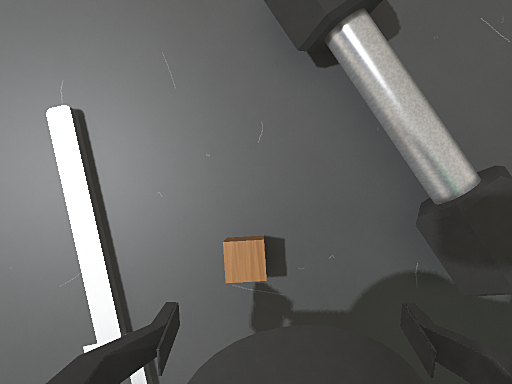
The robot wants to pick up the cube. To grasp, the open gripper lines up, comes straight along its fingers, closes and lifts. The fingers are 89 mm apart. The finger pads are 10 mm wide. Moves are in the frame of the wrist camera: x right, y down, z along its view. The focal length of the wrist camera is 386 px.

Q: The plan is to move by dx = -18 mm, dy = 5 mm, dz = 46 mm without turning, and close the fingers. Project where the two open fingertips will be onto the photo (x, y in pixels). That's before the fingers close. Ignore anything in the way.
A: (162, 296) and (332, 296)

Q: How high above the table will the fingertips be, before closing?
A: 16 mm

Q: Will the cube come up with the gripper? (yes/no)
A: no

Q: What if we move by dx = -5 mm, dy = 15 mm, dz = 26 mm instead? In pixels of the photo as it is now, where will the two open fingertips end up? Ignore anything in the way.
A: (180, 328) and (370, 329)
